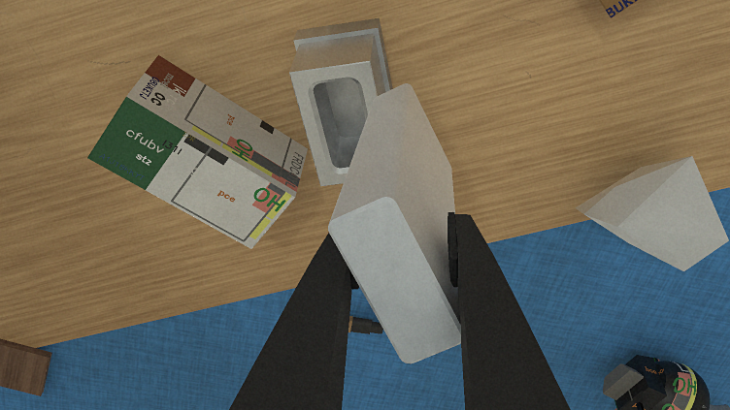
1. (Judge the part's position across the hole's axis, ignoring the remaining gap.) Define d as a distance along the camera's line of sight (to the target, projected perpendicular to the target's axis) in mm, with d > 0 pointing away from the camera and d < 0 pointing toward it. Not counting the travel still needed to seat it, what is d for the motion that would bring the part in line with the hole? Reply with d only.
14.9
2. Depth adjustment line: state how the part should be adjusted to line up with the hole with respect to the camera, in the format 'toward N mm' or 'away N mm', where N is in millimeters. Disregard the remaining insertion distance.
away 14.9 mm
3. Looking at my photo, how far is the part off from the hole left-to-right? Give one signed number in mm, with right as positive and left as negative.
+25.9 mm
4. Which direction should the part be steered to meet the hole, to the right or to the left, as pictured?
It should be steered to the left.
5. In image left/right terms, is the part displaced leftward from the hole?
No
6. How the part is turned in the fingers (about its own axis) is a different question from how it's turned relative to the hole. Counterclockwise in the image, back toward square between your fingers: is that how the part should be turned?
No
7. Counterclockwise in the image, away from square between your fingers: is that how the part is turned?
Yes
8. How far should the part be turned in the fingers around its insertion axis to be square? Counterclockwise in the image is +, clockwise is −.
-25°
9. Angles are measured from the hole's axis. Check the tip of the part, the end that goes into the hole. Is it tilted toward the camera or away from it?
Away from it
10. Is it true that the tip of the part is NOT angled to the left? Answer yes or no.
yes
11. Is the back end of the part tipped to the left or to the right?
left
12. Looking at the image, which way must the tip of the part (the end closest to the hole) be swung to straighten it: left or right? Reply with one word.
left
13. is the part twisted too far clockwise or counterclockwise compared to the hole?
counterclockwise
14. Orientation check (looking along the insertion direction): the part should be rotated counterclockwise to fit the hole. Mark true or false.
False
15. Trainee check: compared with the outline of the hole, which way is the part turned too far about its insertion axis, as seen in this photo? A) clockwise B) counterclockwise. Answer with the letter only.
B
